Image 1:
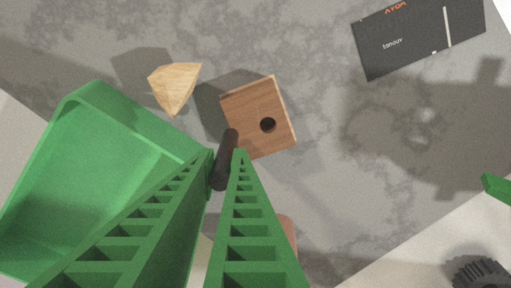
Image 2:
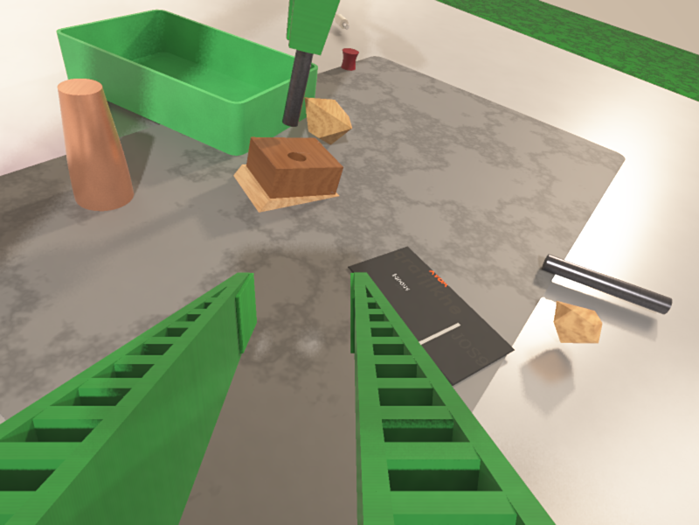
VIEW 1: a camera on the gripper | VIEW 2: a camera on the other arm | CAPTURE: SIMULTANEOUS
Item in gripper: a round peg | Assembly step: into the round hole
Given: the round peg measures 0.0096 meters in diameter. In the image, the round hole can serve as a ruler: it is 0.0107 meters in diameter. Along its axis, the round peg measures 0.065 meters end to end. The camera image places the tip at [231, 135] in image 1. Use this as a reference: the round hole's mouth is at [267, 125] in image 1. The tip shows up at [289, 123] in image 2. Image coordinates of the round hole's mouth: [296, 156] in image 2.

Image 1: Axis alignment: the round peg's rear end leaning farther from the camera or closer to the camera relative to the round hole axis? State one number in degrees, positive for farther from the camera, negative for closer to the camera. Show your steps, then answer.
If it were straight, the round peg would be seen about 17° from end-on
It's seen about 17° from end-on
Its rear end leans 17 - 17 = 0°
Answer: 0
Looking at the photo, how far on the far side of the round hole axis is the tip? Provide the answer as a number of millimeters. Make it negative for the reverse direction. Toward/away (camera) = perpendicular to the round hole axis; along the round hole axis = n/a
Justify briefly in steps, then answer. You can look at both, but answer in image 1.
Image 1: tip at [231, 135], round hole at [267, 125]
Image 2: tip at [289, 123], round hole at [296, 156]
Let g be the gap along the axis, d the offset away from image 1's camera, and s the offset to the right in image 1
s ≈ -22.4 mm
In image 1 it looks 2.8 mm out along the axis: 0.26 g + 0.94 d + 0.21 s = 2.8
In image 2 it looks 17.6 mm out along the axis: 0.9 g - 0.06 d - 0.43 s = 17.6
Solving: g = 9.2 mm, d = 5.4 mm
Answer: +5.4
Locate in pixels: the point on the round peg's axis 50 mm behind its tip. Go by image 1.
[223, 167]
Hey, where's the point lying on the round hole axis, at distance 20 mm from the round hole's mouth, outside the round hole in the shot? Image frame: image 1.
[269, 134]
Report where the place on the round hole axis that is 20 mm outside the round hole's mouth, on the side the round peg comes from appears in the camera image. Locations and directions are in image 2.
[304, 123]
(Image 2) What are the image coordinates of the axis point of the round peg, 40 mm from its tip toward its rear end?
[304, 54]
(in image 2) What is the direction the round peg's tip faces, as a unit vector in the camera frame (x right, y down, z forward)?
[-0.27, 0.76, 0.59]
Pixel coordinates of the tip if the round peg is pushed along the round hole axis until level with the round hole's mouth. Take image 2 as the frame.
[286, 137]
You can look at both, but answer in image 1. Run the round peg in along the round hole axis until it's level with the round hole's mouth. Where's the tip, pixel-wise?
[232, 131]
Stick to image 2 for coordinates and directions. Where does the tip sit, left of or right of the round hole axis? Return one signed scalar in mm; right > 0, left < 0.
-7.9
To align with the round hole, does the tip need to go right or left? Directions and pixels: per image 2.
right
